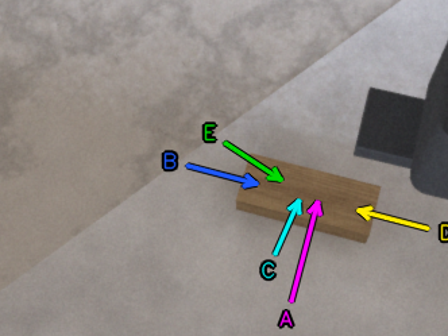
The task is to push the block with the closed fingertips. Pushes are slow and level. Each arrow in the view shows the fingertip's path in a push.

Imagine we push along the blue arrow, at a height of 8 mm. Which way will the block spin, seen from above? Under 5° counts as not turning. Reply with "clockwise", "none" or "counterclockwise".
none
